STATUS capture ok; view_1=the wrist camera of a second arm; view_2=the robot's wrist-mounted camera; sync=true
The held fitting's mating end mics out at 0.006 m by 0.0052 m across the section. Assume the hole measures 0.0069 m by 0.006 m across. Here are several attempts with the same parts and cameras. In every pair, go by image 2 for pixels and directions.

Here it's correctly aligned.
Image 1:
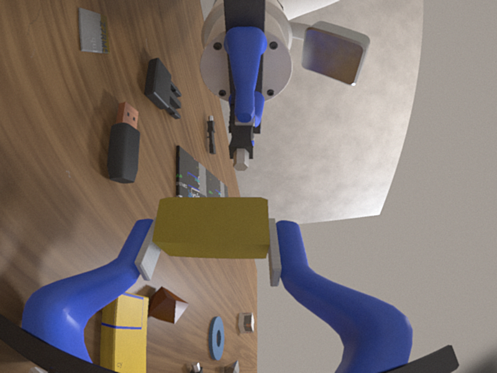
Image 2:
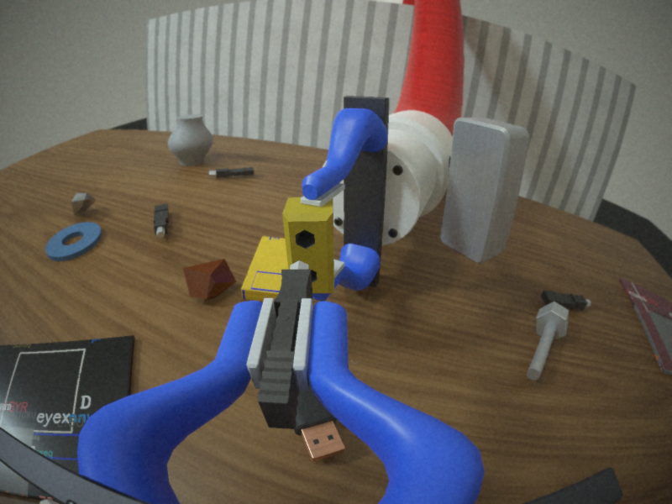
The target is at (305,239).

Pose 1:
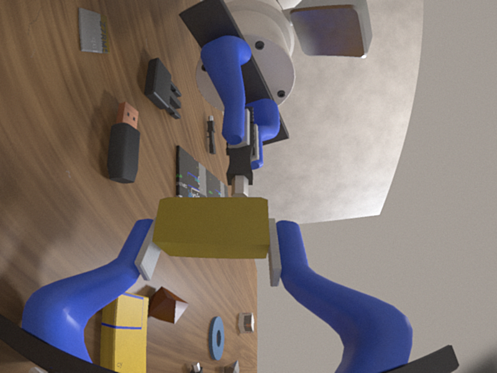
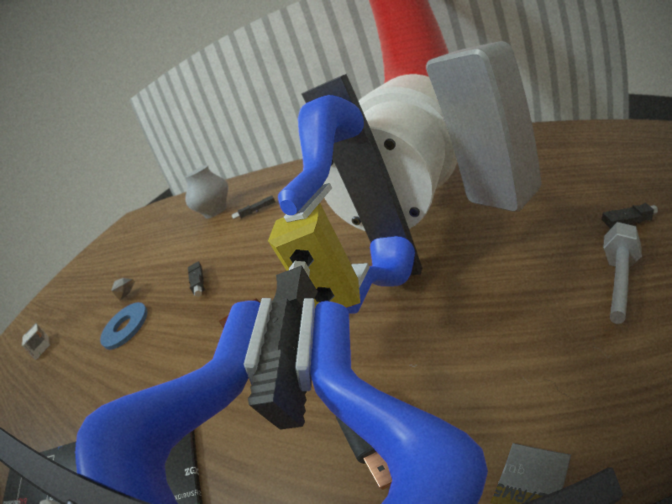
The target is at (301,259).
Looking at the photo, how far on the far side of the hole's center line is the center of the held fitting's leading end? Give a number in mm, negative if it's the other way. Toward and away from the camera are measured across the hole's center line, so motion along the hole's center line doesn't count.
0.3
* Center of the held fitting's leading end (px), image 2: (299,268)
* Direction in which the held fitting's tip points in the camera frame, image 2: [0.00, -0.53, 0.85]

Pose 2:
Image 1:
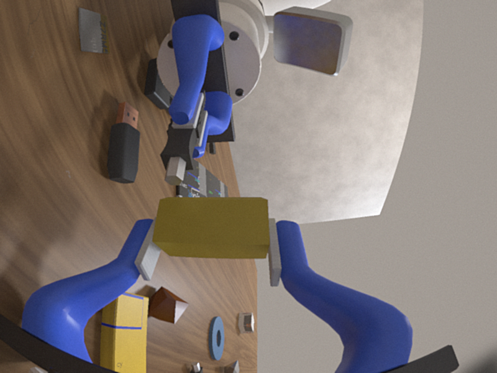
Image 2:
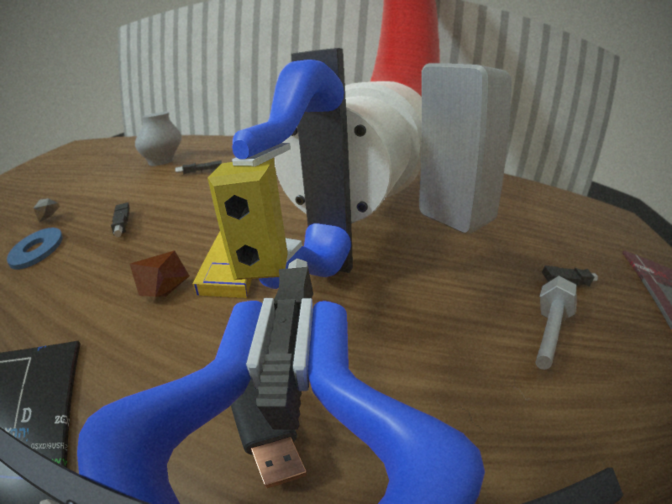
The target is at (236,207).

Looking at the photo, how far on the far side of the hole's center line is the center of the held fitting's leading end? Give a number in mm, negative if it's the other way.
12.0
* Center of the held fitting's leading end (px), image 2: (298,266)
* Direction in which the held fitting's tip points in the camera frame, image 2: [0.00, -0.56, 0.83]

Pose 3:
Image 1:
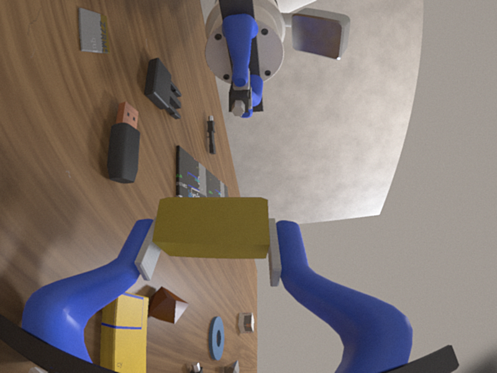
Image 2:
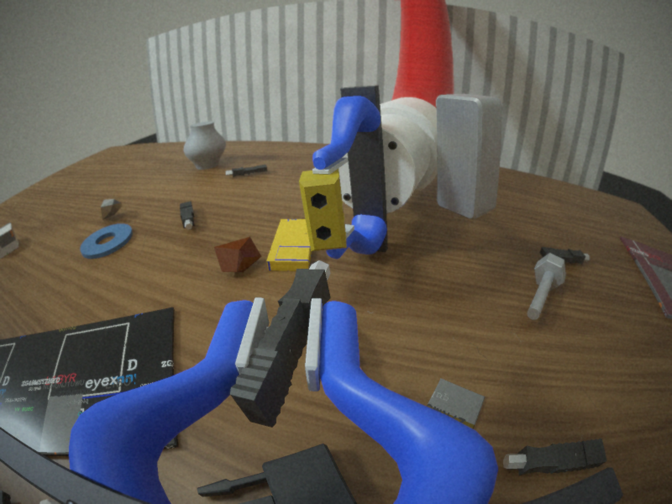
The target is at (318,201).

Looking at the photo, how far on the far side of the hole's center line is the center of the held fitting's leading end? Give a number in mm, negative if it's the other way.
1.1
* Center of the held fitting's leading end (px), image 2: (321,268)
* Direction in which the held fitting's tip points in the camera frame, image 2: [0.24, -0.53, 0.81]
